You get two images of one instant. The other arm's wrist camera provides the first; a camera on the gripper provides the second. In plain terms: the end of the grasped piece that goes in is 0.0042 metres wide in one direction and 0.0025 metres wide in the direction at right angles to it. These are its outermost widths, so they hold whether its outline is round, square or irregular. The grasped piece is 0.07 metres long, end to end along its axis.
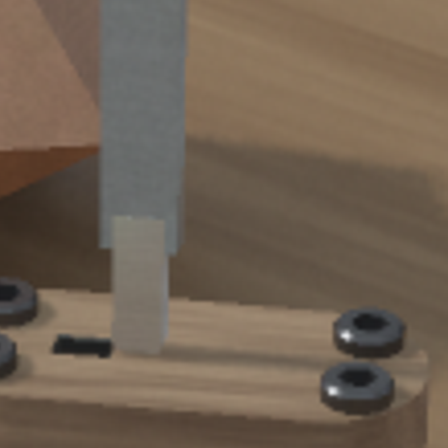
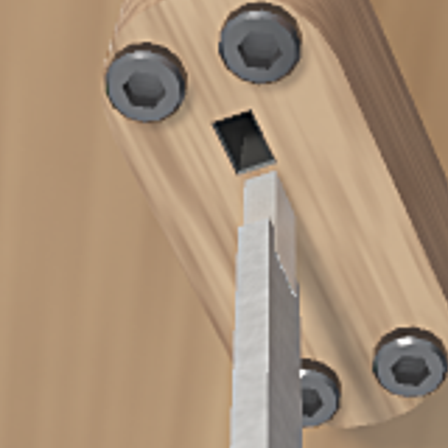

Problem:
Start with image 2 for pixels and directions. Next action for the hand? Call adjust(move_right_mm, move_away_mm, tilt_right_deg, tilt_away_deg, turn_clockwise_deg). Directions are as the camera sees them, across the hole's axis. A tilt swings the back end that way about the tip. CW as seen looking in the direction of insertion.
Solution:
adjust(-2.5, -3.9, -3, 2, -2)
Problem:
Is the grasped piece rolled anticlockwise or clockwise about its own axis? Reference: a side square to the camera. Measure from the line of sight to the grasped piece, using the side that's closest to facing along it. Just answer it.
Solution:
Anticlockwise
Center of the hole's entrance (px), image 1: (83, 345)
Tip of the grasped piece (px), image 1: (139, 347)
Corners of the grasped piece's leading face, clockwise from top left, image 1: (122, 340), (162, 344), (157, 354), (117, 350)
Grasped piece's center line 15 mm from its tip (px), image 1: (142, 180)
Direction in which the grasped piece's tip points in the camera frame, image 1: [-0.04, 0.90, 0.44]
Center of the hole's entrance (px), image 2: (244, 143)
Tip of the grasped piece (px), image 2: (269, 192)
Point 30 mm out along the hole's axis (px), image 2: (205, 387)
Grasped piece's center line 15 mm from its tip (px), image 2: (268, 301)
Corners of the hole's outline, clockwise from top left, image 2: (214, 124), (249, 112), (273, 161), (238, 172)
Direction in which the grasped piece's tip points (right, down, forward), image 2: [0.00, -0.51, 0.86]
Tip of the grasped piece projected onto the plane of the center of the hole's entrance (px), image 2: (270, 191)
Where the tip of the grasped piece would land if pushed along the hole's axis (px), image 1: (139, 349)
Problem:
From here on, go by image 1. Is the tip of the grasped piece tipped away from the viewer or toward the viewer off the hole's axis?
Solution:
Toward
